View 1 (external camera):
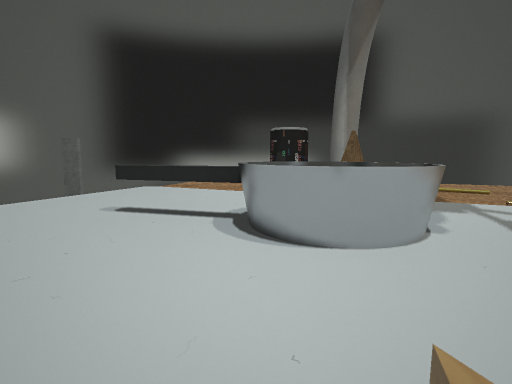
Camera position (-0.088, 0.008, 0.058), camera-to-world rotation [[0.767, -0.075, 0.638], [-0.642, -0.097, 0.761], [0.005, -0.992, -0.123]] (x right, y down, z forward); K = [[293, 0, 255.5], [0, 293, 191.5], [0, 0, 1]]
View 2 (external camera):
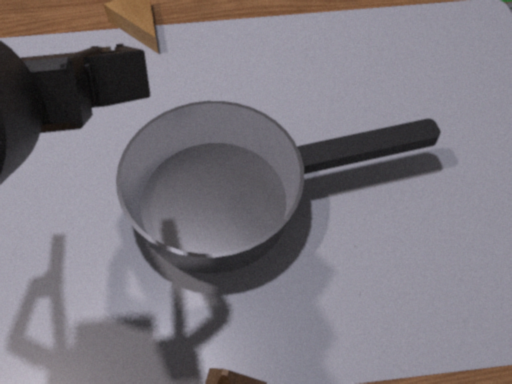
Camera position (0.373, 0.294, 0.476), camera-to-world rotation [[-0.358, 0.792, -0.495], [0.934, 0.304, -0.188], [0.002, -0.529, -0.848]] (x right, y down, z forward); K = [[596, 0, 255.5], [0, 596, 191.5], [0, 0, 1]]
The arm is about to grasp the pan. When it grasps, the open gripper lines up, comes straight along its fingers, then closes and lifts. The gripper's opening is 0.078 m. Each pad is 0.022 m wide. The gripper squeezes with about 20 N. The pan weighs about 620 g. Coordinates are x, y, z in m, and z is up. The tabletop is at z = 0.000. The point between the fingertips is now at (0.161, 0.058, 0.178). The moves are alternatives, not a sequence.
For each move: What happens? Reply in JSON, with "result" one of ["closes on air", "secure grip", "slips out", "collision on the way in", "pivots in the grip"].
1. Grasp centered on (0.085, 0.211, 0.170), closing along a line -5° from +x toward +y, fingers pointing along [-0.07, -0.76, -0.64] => {"result": "closes on air"}
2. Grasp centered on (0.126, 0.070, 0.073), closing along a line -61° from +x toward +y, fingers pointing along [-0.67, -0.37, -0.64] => {"result": "closes on air"}
